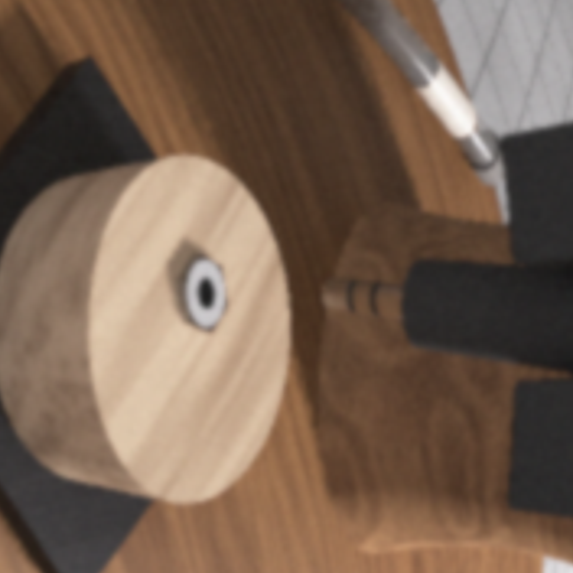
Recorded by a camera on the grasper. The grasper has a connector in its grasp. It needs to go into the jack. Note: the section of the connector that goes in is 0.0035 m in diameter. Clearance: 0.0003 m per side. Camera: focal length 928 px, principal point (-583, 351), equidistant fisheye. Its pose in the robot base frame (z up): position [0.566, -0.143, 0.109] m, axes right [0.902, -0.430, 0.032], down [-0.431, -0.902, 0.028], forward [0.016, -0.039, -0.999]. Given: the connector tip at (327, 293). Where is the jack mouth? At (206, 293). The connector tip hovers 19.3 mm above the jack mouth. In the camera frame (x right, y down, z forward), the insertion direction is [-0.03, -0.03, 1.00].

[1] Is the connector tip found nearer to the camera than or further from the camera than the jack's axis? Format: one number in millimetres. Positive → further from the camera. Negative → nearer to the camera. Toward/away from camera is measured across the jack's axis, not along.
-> +0.9
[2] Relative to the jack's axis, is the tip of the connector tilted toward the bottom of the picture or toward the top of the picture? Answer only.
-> up
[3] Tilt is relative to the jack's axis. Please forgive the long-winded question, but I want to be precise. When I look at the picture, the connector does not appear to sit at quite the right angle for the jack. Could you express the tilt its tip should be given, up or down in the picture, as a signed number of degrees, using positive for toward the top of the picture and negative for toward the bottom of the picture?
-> -4.7°
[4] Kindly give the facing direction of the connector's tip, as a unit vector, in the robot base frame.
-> [0.12, 0.04, -0.99]
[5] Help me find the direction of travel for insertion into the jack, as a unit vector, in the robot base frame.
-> [0.00, 0.00, -1.00]
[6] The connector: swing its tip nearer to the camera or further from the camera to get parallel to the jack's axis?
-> nearer
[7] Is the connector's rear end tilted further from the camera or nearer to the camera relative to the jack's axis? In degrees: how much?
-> nearer, 5.7°
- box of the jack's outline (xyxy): [196, 276, 215, 310]
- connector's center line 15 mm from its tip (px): (428, 303)
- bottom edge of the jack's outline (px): (206, 310)
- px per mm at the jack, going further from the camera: 4.6
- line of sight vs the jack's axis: 50.6°
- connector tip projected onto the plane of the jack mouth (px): (210, 296)
